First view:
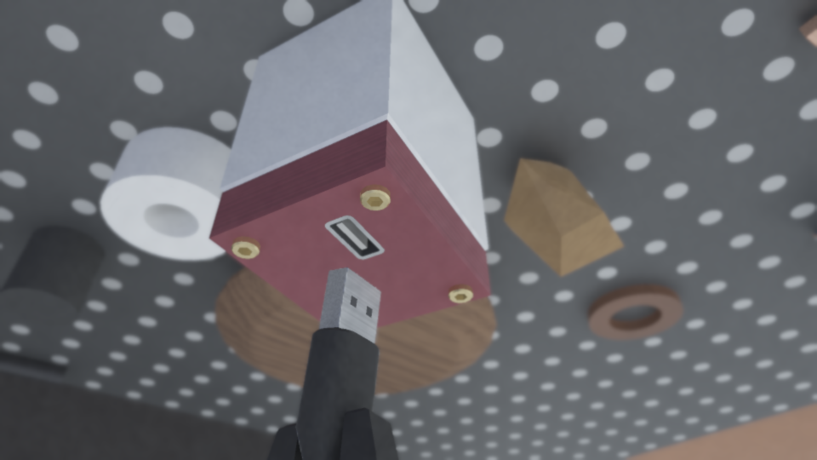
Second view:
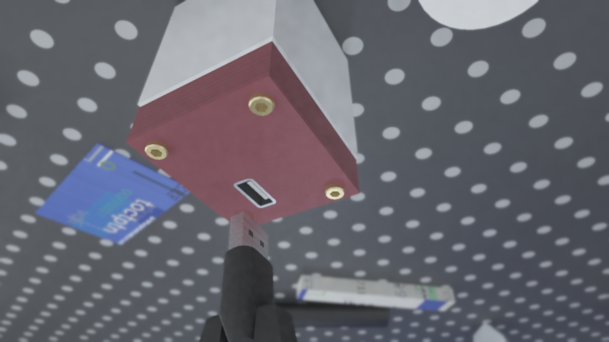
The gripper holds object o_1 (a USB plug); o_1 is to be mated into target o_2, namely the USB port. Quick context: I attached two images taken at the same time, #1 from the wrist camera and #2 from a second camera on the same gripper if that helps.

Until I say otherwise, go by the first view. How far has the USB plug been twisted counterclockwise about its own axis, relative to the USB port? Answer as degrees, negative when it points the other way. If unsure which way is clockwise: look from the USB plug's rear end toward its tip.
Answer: 0.0
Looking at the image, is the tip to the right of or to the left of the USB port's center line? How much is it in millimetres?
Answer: 0.7 mm right
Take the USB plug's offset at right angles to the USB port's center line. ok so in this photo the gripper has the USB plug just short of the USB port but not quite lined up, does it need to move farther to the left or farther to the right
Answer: farther to the left
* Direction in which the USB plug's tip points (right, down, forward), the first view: [0.09, -0.86, 0.50]
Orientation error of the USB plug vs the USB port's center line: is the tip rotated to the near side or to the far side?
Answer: Near side
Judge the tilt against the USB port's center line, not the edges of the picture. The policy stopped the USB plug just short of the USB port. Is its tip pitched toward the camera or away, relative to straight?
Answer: Its tip is pitched toward the camera.
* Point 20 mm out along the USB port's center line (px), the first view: (348, 323)
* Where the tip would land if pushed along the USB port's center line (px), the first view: (359, 237)
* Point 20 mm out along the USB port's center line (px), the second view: (249, 255)
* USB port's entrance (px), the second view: (255, 193)
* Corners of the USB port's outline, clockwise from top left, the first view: (328, 225), (348, 217), (380, 250), (361, 257)
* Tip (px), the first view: (355, 280)
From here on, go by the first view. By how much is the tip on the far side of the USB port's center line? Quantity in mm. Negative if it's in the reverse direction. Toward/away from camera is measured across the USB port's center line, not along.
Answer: -0.4
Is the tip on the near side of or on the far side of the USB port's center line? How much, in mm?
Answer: 0.4 mm to the near side
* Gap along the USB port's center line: 10.8 mm
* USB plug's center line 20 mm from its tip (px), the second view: (248, 288)
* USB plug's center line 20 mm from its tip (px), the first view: (340, 383)
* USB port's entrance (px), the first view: (355, 238)
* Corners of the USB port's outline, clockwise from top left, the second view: (236, 185), (250, 179), (273, 201), (260, 206)
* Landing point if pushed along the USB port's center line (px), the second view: (252, 194)
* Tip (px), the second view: (249, 225)
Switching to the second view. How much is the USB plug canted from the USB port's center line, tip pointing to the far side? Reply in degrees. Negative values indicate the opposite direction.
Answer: 10.3
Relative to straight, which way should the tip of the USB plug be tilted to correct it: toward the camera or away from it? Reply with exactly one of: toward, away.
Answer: toward
